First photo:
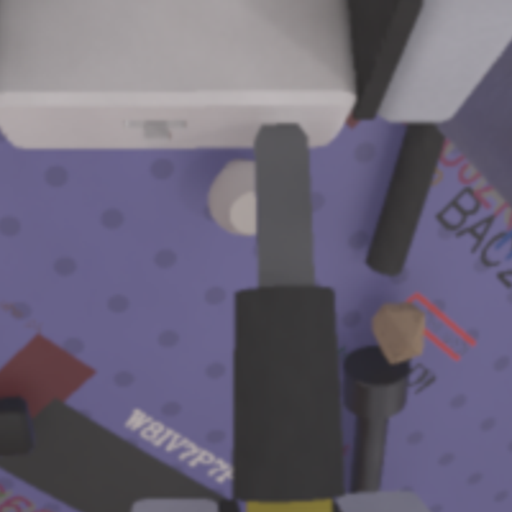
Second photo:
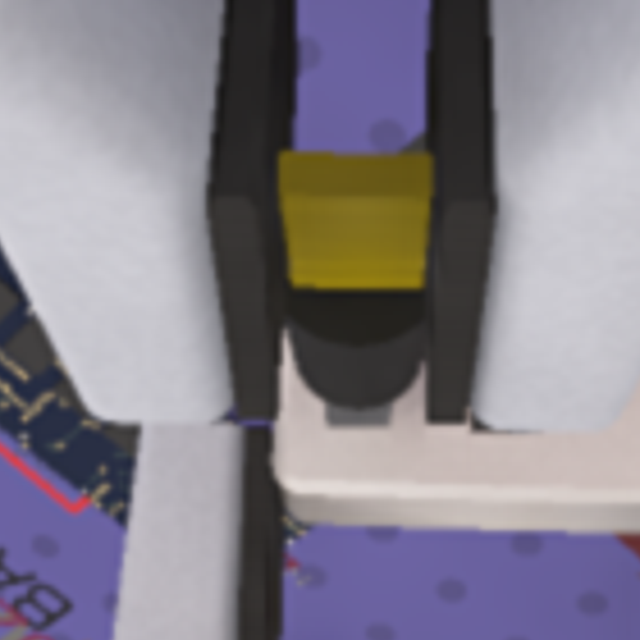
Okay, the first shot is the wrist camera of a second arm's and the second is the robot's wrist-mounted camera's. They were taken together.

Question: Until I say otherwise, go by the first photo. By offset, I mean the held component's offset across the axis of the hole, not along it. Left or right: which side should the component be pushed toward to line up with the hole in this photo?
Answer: left

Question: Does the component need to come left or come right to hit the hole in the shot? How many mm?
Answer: Left, 11.5 mm

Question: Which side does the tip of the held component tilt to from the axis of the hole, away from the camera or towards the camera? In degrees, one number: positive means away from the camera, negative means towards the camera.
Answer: 0.0
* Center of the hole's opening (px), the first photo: (156, 130)
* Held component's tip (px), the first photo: (278, 129)
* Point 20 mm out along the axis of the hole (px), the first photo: (155, 344)
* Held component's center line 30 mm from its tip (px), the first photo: (287, 455)
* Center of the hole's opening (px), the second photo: (507, 397)
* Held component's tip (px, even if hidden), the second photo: (359, 400)
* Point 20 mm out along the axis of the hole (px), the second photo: (534, 329)
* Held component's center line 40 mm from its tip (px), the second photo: (356, 232)
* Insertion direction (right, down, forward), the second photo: [0.00, 0.24, 0.97]
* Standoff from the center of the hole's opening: 0.2 mm
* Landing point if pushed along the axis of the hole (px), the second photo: (359, 401)
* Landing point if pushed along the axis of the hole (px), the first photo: (278, 127)
